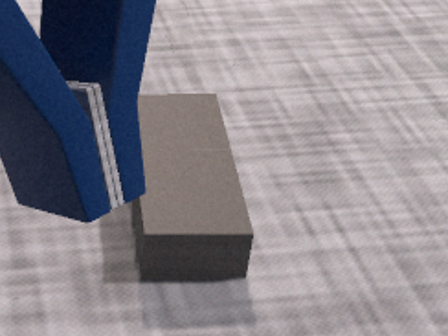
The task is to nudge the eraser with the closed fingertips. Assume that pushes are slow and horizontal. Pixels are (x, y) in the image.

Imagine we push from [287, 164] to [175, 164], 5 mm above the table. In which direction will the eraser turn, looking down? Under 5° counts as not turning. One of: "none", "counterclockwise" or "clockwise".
counterclockwise
